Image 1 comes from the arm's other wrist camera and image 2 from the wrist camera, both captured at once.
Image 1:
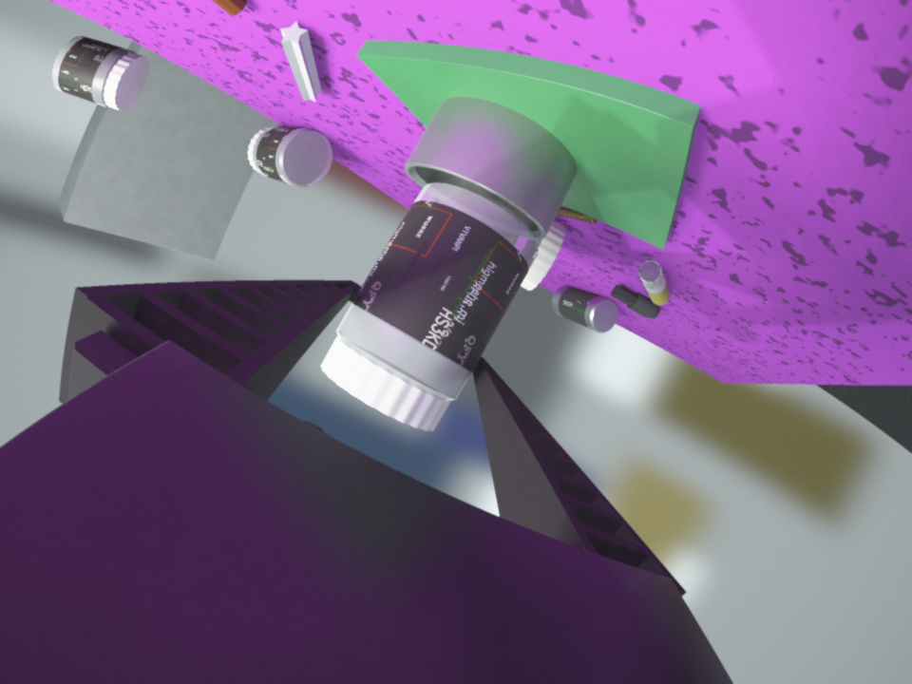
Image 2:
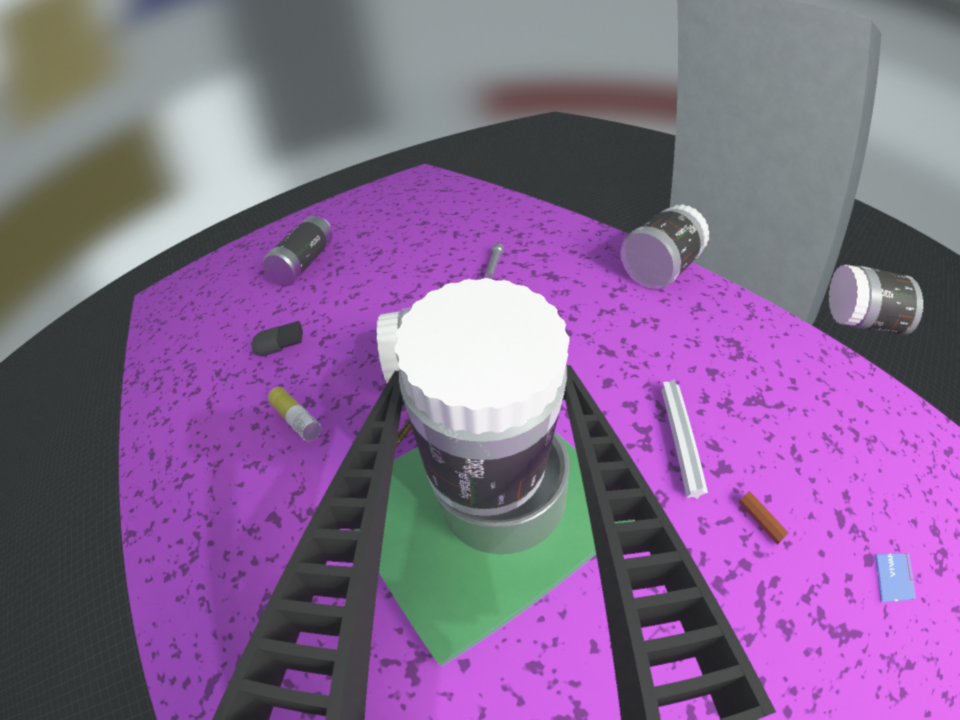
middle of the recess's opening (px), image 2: (498, 463)
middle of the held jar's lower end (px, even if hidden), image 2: (485, 460)
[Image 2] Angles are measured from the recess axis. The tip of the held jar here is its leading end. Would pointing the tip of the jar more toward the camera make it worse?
No
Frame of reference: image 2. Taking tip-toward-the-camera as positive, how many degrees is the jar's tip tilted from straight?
-9.5 degrees
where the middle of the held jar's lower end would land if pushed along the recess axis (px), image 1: (486, 209)
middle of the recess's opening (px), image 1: (474, 203)
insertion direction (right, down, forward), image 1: [0.45, -0.88, -0.13]
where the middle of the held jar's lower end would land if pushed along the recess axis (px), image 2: (486, 466)
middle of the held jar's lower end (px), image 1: (481, 219)
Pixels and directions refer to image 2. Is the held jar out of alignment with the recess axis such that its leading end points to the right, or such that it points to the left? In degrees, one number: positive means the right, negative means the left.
-3.9
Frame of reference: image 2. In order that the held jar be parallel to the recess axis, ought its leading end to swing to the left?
no
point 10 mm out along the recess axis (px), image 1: (462, 225)
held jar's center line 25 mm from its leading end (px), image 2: (484, 431)
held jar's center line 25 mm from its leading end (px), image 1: (449, 273)
